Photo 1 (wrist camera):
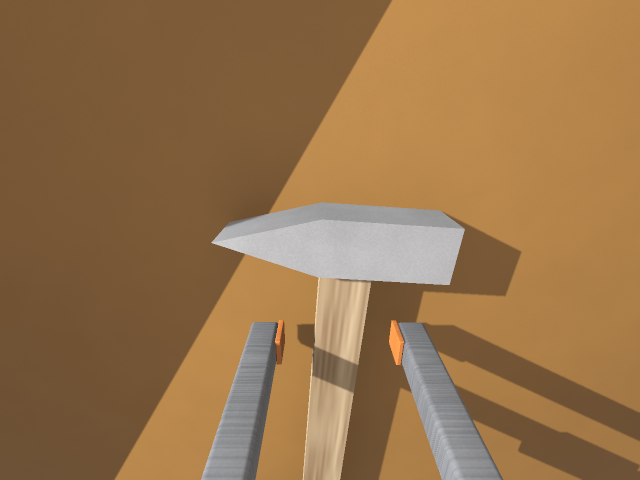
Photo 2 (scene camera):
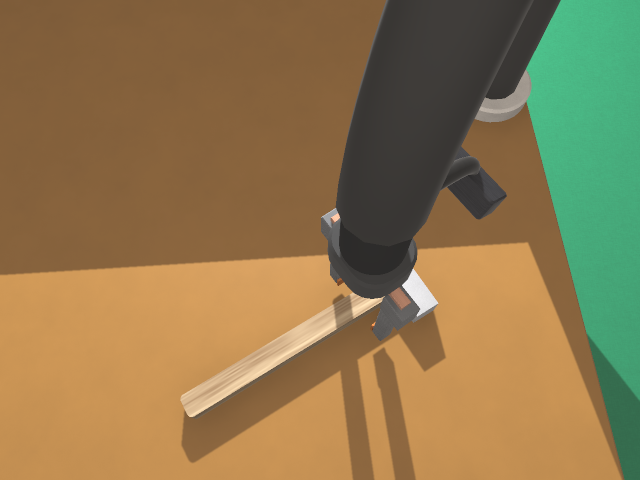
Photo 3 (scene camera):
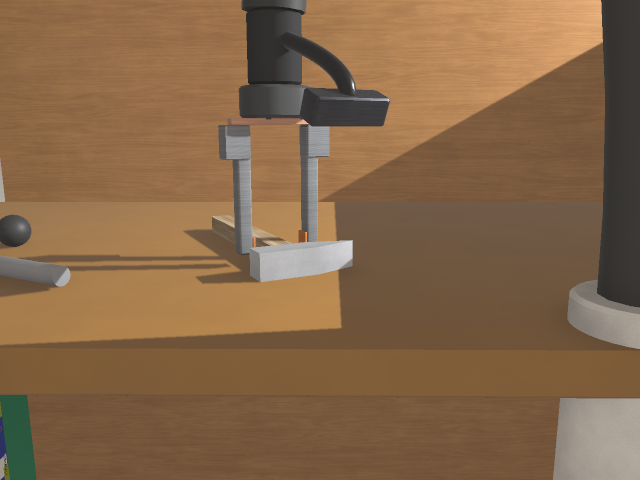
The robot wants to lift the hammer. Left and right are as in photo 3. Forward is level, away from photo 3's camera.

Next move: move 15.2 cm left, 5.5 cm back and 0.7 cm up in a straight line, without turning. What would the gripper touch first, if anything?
The hammer
